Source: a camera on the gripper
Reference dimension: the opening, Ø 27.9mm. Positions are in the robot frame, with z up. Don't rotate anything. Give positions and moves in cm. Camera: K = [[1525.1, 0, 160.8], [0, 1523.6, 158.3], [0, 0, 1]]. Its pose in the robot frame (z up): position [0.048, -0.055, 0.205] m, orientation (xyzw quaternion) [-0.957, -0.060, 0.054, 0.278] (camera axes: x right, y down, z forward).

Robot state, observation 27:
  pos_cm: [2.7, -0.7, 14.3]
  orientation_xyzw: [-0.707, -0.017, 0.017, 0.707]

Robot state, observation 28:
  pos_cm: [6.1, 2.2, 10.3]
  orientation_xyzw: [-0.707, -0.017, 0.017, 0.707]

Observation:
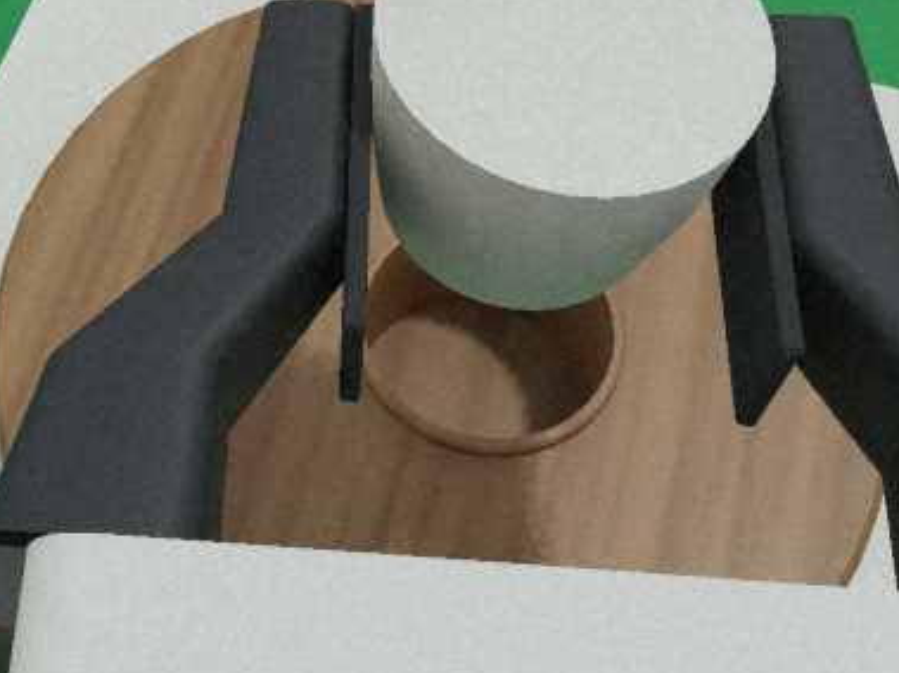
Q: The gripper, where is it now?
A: [6.1, 2.2, 10.3]

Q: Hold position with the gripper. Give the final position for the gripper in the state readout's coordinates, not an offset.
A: [6.1, 2.2, 10.3]

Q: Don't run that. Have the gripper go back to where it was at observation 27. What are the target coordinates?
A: [2.7, -0.7, 14.3]
